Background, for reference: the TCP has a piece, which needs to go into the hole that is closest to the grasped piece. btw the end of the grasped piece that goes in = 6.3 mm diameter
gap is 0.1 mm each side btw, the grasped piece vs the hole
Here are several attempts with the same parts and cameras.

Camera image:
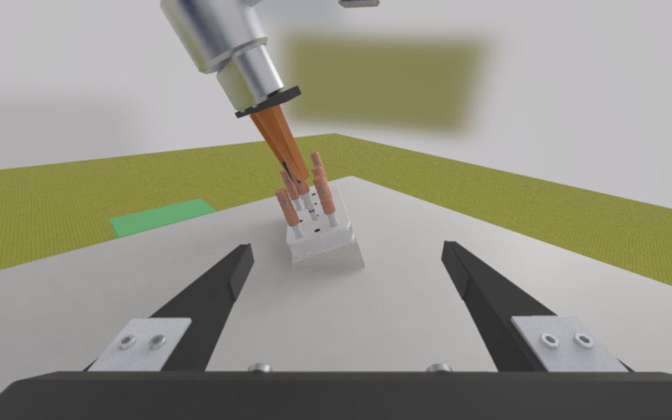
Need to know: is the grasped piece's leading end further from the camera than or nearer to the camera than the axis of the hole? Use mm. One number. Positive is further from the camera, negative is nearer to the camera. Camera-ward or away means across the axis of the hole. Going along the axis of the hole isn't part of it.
0.9

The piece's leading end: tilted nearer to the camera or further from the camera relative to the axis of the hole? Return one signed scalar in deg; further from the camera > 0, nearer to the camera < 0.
-2
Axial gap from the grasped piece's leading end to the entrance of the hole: 12.1 mm

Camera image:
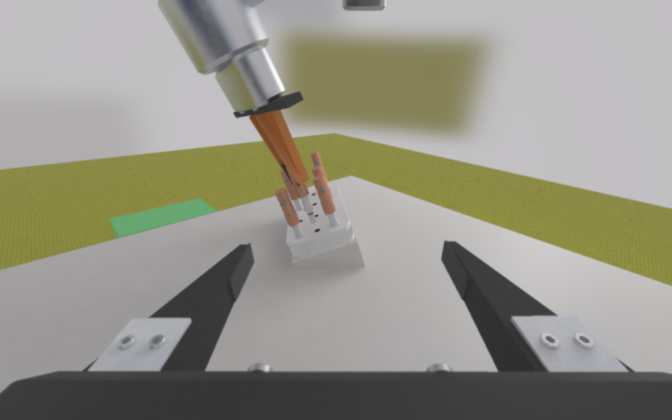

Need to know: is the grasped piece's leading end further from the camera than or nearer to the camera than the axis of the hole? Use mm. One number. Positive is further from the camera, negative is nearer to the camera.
0.0

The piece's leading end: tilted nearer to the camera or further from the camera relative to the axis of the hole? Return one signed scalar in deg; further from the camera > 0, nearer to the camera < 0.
0
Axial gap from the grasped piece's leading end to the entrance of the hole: 10.7 mm

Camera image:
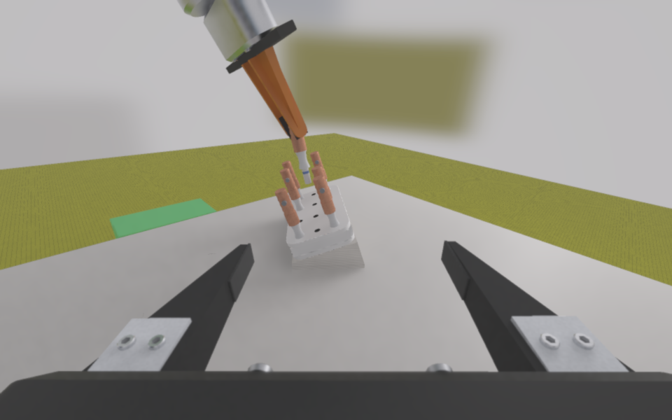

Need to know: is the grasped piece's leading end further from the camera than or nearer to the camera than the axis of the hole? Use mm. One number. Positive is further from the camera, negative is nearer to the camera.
4.5

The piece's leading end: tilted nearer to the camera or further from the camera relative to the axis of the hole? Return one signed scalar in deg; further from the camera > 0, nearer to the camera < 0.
-3
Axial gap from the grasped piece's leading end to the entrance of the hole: 51.0 mm

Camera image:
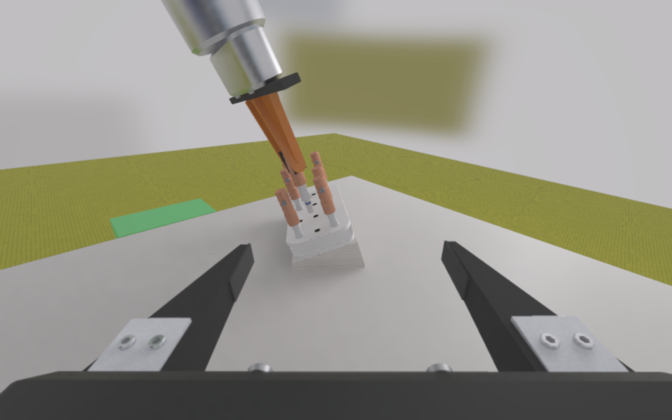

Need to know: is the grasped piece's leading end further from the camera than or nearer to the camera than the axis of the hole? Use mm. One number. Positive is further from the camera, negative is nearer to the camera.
-0.5

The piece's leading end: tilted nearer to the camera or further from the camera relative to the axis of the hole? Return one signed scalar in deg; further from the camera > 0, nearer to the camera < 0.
1
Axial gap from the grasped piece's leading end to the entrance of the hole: 22.6 mm

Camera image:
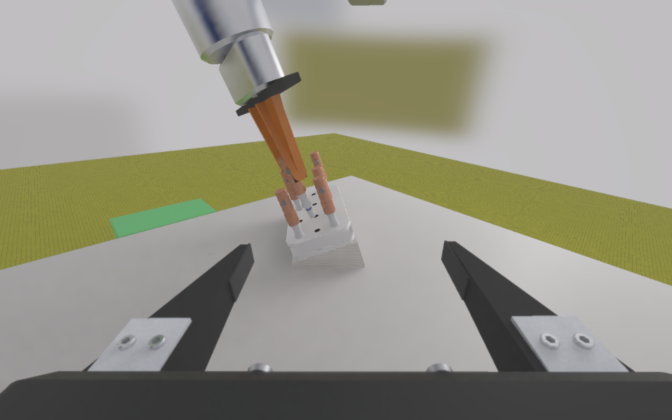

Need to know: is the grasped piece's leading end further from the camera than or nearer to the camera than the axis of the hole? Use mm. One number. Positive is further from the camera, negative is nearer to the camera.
1.5

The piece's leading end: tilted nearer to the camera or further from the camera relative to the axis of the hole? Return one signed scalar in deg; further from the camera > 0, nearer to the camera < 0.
9
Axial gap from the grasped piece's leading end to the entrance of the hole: 16.7 mm

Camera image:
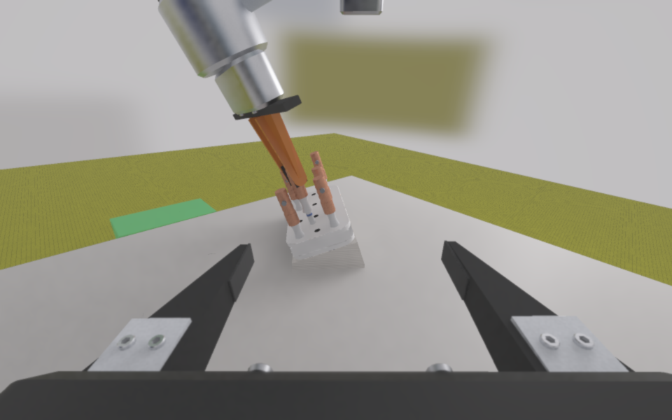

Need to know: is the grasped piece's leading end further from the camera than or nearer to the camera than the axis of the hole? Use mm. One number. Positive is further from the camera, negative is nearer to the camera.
2.0

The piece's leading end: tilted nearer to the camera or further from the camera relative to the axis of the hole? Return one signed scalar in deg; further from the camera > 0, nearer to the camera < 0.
0
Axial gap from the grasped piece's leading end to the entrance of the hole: 8.9 mm
